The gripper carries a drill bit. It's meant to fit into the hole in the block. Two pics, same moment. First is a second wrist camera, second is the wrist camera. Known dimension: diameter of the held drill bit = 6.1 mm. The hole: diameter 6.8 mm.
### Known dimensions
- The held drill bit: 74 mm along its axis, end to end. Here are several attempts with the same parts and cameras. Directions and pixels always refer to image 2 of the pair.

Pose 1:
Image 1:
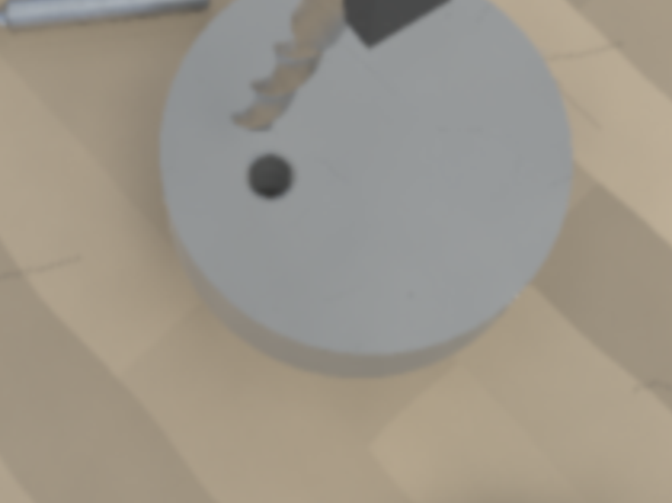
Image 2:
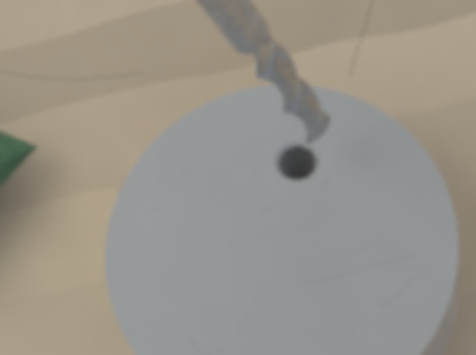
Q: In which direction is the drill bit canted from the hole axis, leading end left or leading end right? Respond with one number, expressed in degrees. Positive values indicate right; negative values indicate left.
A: 9
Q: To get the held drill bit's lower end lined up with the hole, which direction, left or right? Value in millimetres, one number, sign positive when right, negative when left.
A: -5.0
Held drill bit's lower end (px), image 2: (318, 128)
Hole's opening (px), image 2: (297, 161)

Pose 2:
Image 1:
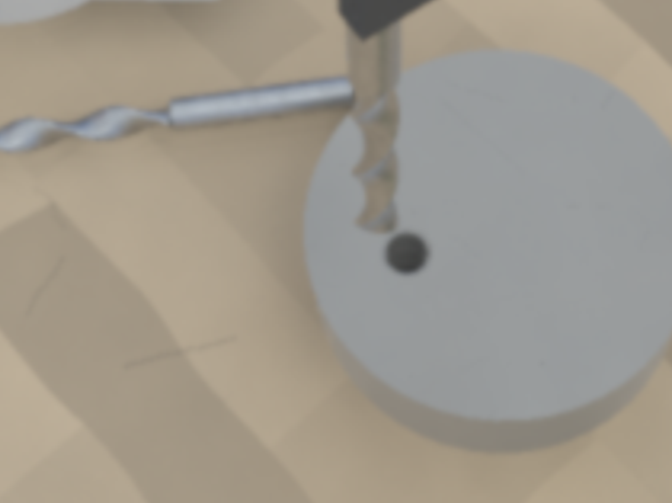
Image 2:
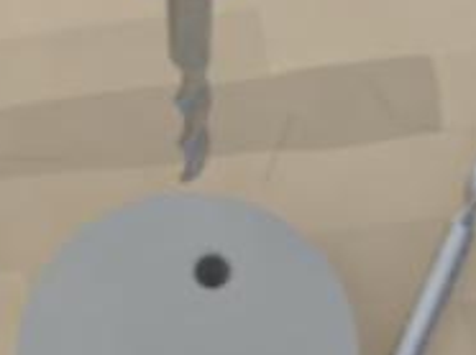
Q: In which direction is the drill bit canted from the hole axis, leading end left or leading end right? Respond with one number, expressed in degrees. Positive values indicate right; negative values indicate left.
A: -1
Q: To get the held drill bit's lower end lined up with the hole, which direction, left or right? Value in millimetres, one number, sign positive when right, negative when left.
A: 3.0
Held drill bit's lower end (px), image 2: (192, 170)
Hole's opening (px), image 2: (212, 270)

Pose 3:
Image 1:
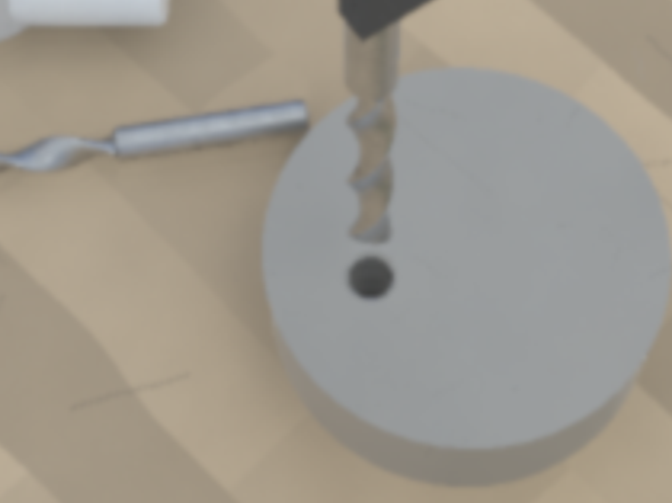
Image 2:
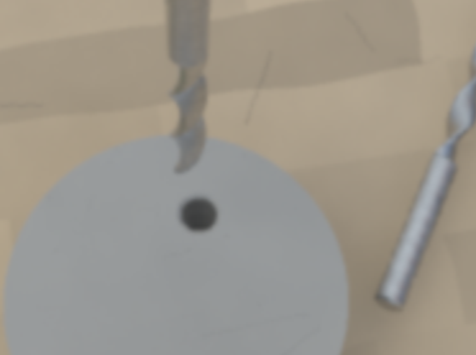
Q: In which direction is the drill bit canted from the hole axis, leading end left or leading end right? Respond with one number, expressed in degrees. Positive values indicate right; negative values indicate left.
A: -1
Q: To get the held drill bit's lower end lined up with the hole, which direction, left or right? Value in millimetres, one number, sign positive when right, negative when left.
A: 1.9
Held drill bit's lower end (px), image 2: (187, 161)
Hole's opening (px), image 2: (199, 213)

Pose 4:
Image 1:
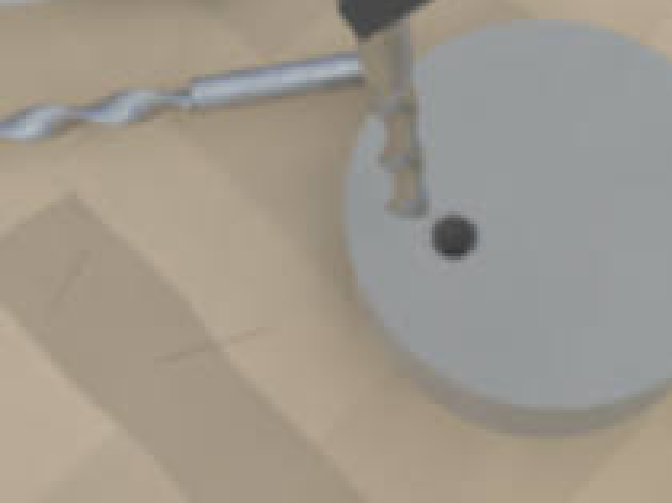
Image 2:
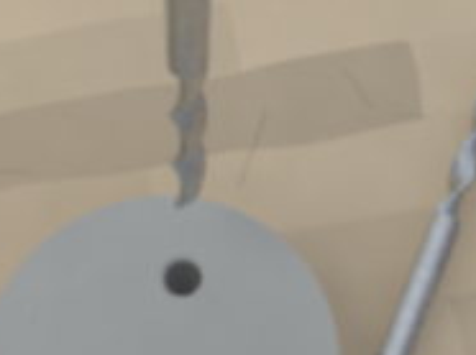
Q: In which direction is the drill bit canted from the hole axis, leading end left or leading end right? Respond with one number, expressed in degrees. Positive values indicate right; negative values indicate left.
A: -4
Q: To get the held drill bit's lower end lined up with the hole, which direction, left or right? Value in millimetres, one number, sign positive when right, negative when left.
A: -3.1
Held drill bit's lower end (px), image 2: (187, 195)
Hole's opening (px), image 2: (182, 276)
